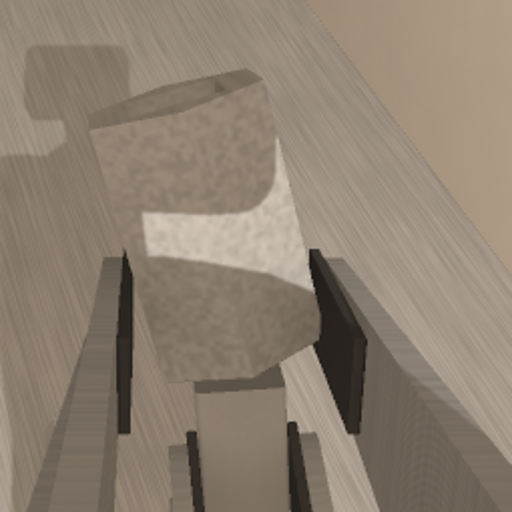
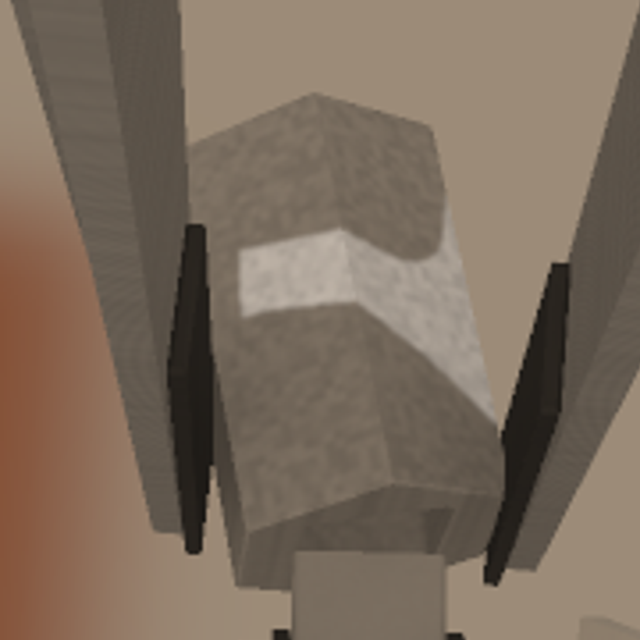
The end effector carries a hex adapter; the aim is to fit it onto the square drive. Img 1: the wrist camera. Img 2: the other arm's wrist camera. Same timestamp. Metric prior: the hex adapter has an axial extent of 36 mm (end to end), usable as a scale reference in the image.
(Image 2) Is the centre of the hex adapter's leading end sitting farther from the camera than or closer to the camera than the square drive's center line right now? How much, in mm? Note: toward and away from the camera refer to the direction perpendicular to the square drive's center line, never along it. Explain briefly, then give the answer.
Image 2: leading end at (370, 544), square drive at (366, 578)
Image 1: leading end at (238, 343), square drive at (237, 372)
Let g be the gap along the axis, d the offset away from image 2's camera, and s the offset to the right in image 2
s ≈ 0.4 mm
In image 2 it looks 2.9 mm out along the axis: 0.94 g - 0.34 d = 2.9
In image 1 it looks 4.1 mm out along the axis: 0.91 g + 0.4 d = 4.1
Solving: g = 3.7 mm, d = 1.8 mm
So: 1.8 mm farther

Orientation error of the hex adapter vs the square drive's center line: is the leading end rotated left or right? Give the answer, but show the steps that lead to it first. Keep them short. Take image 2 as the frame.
Leading end at (370, 544)
30 mm back along its center line: (310, 241)
If it were straight, that would be at (374, 237)
The difference has a component of 64.0 px left
At about 10.93 px/mm, that's 64.0 / 10.93 = 5.9 mm
Its back end leans asin(5.9 / 30) = 11° that way, so its leading end points right
So: Right

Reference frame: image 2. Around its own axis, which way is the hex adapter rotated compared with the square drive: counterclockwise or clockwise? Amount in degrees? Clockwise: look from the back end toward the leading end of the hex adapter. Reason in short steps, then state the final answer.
Across its leading end, its midline runs from (240, 561) to (498, 528)
Matched to the square drive, that would run from (240, 565) to (499, 524)
So it's rolled about 5° counterclockwise
So: 5° counterclockwise

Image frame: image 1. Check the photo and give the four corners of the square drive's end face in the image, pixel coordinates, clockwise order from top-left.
(191, 358), (276, 352), (286, 387), (195, 394)

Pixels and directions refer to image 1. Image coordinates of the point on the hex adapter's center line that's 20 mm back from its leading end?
(203, 213)

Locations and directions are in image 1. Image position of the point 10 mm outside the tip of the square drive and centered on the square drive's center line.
(233, 307)

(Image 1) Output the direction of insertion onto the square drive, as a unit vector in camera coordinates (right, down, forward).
[0.07, 0.94, 0.35]

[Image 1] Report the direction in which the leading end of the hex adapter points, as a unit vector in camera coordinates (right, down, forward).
[0.26, 0.90, 0.34]

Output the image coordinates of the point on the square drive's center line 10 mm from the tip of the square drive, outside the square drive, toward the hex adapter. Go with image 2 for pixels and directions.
(367, 470)

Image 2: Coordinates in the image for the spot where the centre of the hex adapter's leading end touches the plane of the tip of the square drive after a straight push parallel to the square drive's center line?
(370, 585)

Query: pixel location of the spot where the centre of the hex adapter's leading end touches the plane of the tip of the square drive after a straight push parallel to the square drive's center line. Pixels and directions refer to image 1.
(239, 367)

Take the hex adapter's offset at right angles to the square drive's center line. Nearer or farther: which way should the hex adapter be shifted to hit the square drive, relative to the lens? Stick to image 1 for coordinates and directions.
Nearer

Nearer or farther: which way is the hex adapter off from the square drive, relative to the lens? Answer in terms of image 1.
Farther
